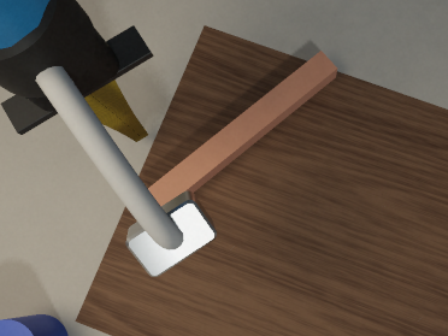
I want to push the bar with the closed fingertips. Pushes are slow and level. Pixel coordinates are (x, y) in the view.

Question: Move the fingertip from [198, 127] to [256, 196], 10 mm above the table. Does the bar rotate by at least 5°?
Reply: Yes
